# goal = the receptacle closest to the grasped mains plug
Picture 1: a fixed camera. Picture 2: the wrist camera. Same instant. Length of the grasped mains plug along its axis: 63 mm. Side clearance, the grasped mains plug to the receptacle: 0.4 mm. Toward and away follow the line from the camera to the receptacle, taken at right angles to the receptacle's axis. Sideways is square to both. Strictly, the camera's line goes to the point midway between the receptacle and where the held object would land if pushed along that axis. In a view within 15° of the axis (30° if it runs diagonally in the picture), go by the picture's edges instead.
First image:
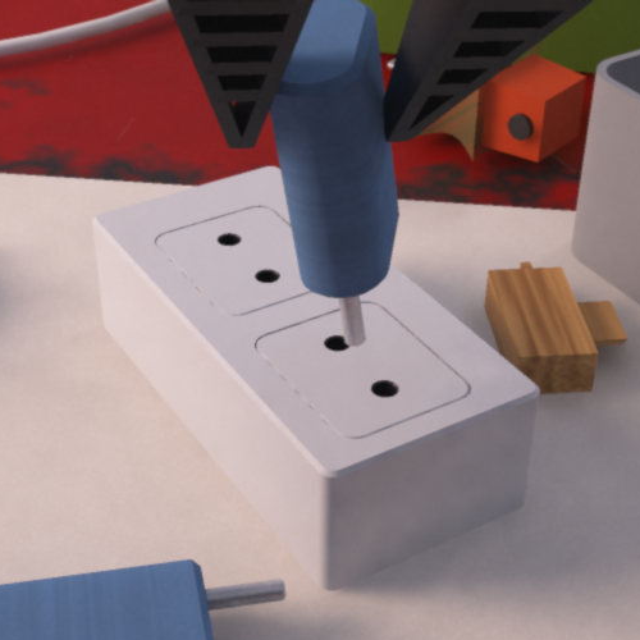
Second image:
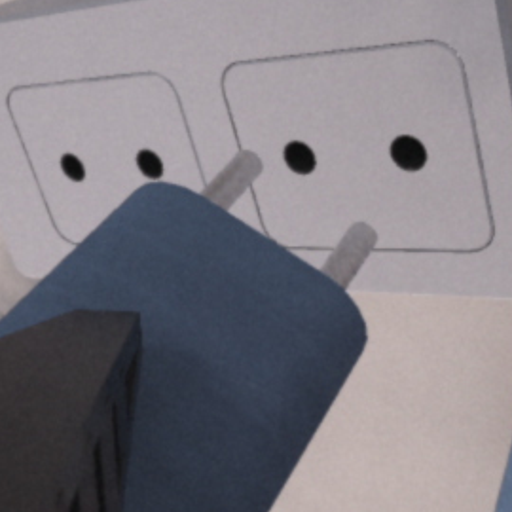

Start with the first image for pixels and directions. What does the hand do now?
Tilt the grasped mains plug's rear end 8° right and 4° away from the camera, pivoting on its tip. Twist it 40° counterclockwise, as seen from its rear end. Then guide it straight in.

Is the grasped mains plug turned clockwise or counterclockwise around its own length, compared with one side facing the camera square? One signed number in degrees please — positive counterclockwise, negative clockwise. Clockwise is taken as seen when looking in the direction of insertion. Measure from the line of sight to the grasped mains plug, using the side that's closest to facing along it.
-13

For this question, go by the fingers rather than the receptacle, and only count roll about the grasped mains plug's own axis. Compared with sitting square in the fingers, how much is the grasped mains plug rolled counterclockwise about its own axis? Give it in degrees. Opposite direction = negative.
-26

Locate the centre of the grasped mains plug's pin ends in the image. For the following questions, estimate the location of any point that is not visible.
(361, 312)

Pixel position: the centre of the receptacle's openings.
(360, 365)

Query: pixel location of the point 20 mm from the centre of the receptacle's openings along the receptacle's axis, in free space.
(363, 288)

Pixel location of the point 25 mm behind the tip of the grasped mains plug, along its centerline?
(346, 213)

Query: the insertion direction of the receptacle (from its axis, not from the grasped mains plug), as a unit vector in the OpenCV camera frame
[-0.01, 0.79, 0.61]

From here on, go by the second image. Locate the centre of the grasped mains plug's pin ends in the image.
(307, 196)

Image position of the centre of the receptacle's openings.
(352, 155)

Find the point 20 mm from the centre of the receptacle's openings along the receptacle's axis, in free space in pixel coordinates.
(288, 214)

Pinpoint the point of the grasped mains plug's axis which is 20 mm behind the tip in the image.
(235, 287)

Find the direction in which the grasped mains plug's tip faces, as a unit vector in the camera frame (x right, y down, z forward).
[0.43, -0.56, 0.71]

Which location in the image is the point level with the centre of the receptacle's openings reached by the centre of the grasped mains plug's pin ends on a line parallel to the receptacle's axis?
(350, 156)

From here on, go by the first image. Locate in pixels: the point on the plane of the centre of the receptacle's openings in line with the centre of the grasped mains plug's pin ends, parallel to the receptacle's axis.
(359, 365)

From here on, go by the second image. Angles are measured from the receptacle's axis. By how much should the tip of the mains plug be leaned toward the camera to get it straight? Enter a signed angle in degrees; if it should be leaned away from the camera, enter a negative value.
-6°
